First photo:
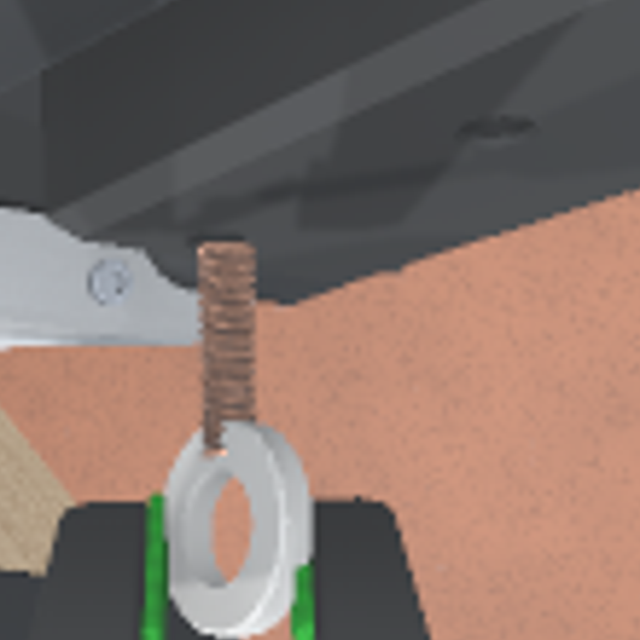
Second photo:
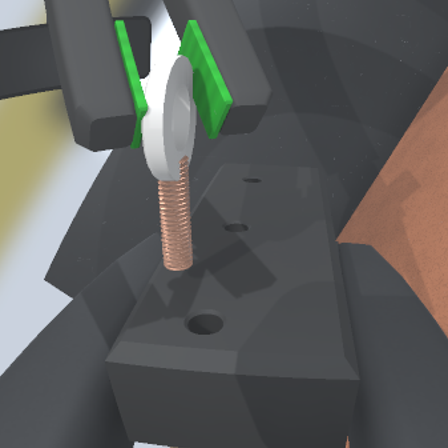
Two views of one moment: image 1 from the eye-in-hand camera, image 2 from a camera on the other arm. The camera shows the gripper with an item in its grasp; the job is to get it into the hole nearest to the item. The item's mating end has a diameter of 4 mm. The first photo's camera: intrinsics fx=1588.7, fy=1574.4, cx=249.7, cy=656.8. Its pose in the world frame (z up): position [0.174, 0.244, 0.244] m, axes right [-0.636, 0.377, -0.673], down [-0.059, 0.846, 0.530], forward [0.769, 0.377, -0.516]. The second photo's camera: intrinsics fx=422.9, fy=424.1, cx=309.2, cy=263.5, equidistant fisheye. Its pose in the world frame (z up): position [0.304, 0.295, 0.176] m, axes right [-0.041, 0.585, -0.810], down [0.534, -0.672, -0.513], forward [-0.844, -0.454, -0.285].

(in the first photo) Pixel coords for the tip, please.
(226, 248)
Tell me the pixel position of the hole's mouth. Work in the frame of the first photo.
(218, 242)
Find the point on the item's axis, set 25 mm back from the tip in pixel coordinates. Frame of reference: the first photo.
(232, 614)
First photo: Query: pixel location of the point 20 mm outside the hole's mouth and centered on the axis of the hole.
(222, 510)
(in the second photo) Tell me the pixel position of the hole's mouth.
(205, 321)
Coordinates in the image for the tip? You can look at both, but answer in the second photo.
(178, 264)
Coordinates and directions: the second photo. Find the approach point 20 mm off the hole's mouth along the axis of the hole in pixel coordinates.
(198, 153)
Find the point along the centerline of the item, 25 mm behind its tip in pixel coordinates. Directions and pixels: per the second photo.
(172, 68)
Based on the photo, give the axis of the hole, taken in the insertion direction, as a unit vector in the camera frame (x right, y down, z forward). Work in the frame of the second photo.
[-0.08, 0.88, 0.47]
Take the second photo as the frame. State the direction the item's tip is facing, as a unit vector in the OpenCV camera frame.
[-0.08, 0.88, 0.47]
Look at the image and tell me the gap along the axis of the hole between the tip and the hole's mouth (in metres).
0.0030 m
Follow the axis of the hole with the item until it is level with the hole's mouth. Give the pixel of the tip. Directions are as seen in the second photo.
(180, 283)
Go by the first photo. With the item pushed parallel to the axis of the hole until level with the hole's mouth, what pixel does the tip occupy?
(225, 204)
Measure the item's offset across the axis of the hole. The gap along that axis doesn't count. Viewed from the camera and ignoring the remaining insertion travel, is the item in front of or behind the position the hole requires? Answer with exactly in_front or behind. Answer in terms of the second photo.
behind
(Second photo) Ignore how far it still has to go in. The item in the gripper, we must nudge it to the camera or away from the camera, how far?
To the camera, 9.1 mm.
